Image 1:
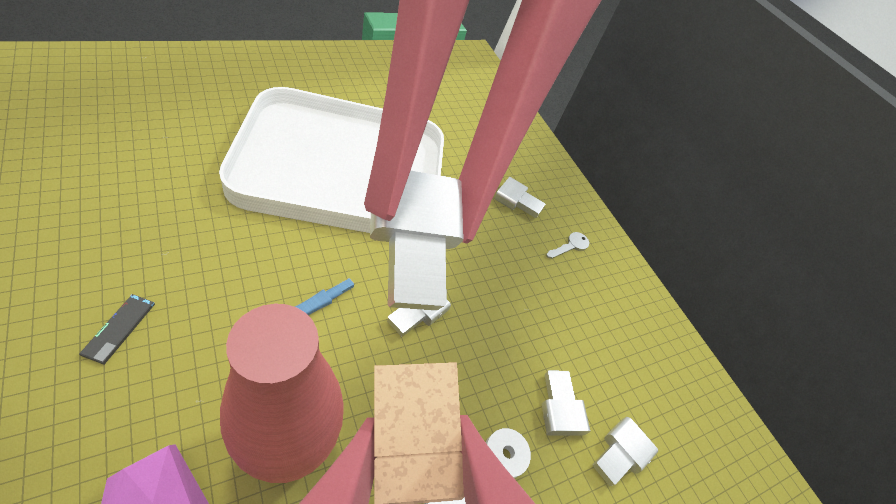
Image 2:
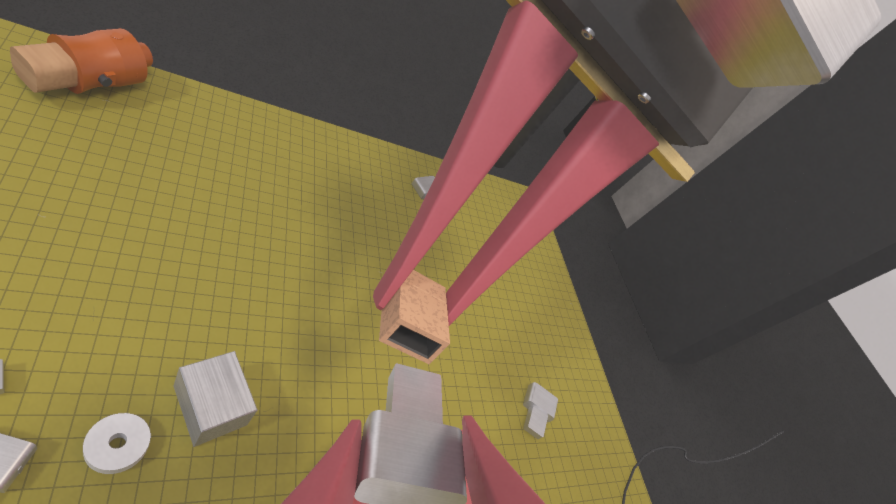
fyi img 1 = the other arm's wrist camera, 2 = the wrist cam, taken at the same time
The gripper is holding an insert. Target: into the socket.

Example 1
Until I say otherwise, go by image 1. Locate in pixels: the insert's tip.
(417, 306)
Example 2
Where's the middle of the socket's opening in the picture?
(414, 367)
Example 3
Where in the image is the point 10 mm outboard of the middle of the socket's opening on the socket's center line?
(413, 332)
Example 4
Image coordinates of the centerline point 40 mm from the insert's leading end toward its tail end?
(417, 188)
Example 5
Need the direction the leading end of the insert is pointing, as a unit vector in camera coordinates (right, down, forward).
[0.02, 0.94, -0.34]
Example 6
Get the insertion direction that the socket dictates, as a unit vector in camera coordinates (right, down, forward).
[0.06, 0.94, -0.35]
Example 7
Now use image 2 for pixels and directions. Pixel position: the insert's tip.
(414, 375)
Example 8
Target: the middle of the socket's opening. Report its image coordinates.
(414, 342)
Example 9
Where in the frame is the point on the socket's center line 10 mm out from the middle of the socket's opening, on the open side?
(414, 362)
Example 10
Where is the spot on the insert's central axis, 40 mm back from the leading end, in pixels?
(411, 488)
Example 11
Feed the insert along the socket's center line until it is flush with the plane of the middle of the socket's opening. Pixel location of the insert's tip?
(414, 338)
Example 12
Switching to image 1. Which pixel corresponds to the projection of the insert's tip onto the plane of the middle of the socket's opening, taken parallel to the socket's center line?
(418, 366)
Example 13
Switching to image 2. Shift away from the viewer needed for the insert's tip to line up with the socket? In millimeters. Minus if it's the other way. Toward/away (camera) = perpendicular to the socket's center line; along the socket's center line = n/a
+2
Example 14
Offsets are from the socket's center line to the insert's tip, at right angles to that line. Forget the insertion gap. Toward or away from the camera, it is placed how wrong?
Too much toward the camera
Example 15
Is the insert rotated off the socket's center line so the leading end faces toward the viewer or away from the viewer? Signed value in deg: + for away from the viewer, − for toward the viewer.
+1.7
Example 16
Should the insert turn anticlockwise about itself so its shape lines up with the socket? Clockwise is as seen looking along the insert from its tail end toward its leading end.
no
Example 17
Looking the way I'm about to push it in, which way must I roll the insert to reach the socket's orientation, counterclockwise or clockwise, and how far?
Clockwise, 14.8°.
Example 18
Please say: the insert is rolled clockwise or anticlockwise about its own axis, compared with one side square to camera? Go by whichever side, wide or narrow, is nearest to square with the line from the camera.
clockwise
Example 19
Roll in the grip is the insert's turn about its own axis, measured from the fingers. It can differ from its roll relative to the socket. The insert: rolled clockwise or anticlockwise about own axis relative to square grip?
clockwise
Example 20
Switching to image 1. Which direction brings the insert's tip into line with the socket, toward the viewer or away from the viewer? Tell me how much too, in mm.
away, 2 mm
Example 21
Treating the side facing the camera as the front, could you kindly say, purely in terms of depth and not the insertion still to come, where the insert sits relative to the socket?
In front of it
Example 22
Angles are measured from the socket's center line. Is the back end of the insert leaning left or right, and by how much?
Right, 2.0°
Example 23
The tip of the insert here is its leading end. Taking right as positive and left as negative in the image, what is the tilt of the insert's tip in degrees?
-2.0°
